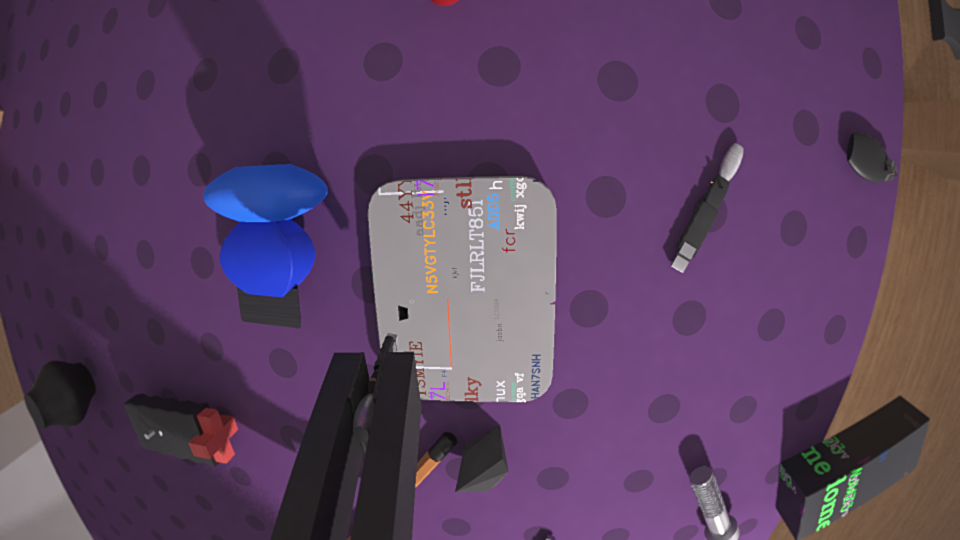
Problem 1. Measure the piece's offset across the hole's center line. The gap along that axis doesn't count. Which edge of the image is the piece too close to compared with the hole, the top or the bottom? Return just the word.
bottom

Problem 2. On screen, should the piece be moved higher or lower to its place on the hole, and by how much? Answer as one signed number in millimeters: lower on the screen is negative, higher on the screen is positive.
+3.5 mm

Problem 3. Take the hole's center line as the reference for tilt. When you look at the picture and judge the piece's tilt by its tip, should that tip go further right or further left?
The tip should go further right.

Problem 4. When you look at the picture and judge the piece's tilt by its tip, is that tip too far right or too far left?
The tip is too far left.
